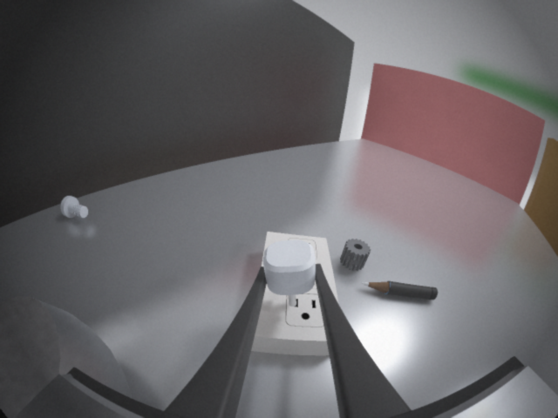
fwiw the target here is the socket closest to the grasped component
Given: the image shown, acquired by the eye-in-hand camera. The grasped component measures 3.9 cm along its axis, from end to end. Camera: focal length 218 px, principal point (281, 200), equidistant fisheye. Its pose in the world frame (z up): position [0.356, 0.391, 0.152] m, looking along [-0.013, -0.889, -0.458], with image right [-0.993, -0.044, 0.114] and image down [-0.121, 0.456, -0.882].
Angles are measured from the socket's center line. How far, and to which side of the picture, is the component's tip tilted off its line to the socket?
12° to the right

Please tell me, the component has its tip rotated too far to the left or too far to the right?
Too far to the right.

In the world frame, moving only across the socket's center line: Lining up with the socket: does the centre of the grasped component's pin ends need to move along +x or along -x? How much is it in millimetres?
-x, 11 mm

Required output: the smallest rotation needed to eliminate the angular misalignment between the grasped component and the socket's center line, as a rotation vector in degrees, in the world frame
[-2, -12, 0]

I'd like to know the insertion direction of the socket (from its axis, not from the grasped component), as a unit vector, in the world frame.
[0.00, 0.00, -1.00]

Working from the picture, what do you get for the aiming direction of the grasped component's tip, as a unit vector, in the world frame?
[-0.20, 0.04, -0.98]
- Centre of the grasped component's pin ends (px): (292, 297)
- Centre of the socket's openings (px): (305, 309)
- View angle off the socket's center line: 36 degrees
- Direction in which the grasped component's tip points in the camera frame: [0.09, 0.91, 0.41]
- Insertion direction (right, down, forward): [-0.11, 0.88, 0.46]
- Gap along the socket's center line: 11 mm
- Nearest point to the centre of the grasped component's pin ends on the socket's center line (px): (308, 300)
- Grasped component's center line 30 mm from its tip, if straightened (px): (300, 265)
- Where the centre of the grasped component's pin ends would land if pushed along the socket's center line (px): (290, 306)
